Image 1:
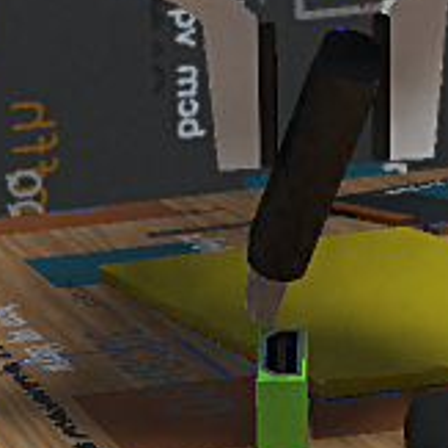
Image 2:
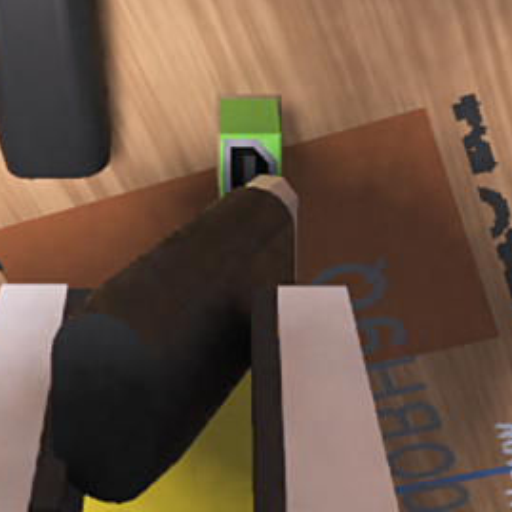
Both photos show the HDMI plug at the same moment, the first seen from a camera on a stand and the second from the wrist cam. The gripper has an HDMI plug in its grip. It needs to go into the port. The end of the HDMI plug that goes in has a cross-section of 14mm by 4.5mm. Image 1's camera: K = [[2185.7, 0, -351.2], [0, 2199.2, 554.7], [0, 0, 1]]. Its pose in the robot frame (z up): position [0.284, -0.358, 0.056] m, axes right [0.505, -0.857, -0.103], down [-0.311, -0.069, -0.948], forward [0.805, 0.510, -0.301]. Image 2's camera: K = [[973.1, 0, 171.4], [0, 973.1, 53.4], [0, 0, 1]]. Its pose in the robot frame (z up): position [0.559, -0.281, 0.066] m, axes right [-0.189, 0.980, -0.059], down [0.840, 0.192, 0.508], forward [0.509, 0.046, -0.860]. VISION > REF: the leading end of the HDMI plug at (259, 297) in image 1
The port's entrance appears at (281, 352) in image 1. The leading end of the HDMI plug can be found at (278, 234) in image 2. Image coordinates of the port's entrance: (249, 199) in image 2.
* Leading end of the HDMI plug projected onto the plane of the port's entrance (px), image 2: (275, 200)
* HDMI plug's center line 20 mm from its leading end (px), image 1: (298, 196)
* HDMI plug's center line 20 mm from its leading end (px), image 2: (219, 293)

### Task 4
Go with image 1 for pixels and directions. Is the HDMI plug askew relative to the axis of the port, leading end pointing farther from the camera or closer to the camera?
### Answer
Farther

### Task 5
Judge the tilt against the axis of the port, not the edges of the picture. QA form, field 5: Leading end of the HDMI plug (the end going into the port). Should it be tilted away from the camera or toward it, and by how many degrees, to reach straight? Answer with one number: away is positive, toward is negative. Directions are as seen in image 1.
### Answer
-9°
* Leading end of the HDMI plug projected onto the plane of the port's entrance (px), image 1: (261, 352)
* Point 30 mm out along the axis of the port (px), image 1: (277, 183)

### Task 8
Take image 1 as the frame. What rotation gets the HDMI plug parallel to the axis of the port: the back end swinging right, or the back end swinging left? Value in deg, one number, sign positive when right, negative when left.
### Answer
-18

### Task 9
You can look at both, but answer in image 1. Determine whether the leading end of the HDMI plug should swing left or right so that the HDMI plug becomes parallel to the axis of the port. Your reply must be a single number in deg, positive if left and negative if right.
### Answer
-18

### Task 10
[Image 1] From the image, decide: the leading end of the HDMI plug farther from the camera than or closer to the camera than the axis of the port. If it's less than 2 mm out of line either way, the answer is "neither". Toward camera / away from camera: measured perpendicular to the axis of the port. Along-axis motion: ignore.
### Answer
neither
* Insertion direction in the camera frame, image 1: [0.18, 0.83, 0.53]
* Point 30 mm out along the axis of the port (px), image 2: (252, 323)
